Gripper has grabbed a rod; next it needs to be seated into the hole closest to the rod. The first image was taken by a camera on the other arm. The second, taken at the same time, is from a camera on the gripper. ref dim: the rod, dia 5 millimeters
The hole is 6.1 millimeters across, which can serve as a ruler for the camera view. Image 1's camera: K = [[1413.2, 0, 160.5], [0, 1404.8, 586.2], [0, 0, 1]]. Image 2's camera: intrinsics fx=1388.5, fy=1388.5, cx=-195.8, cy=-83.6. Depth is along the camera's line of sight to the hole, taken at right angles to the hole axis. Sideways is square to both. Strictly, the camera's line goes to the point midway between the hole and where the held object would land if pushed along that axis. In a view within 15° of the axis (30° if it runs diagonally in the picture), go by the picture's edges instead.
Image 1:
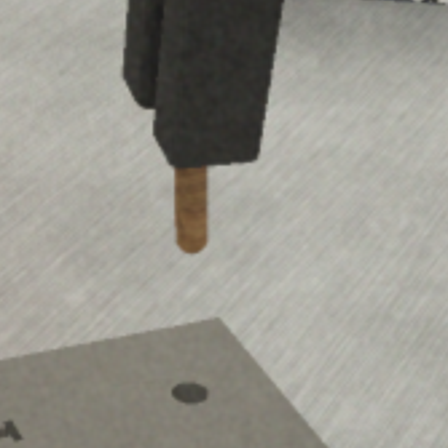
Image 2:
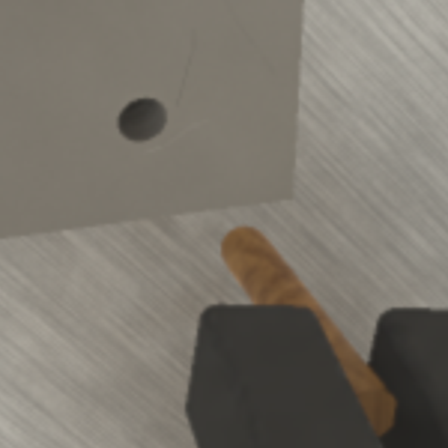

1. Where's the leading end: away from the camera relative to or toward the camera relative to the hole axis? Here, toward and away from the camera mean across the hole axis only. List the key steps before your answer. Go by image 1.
Image 1: leading end at (192, 251), hole at (190, 393)
Image 2: leading end at (236, 238), hole at (142, 119)
Let g be the gap along the axis, d the offset away from image 1's camera, and s the offset to the right in image 1
s ≈ -1.5 mm
In image 1 it looks 21.3 mm out along the axis: 0.82 g + 0.57 d = 21.3
In image 2 it looks 1.9 mm across the axis (right is positive): 0.59 d - 0.8 s = 1.9
Solving: g = 25.2 mm, d = 1.2 mm
So: away
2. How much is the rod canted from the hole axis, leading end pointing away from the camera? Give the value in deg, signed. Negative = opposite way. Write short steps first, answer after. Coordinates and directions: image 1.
If it were straight, the rod would be seen about 60° from end-on
It's seen about 59° from end-on
Its back end leans 60 - 59 = 1° toward the camera, so its leading end points away from the camera
So: 1
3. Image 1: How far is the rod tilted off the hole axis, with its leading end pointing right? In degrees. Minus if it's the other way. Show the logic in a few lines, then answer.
Leading end at (192, 251)
10 mm back along its center line: (191, 191)
If it were straight, that would be at (196, 190)
The difference has a component of 5.5 px left
At about 6.84 px/mm, that's 5.5 / 6.84 = 0.8 mm
Its back end leans asin(0.8 / 10) = 5° that way, so its leading end points right
So: 5
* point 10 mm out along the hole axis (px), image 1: (194, 341)
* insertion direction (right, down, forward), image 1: [-0.05, 0.73, 0.68]
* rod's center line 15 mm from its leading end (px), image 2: (300, 323)
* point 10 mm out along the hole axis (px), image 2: (170, 165)
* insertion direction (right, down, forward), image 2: [-0.09, -0.38, 0.92]
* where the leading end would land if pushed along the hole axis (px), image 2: (156, 112)
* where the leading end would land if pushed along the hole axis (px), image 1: (181, 388)
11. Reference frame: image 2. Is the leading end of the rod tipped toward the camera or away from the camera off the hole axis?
away
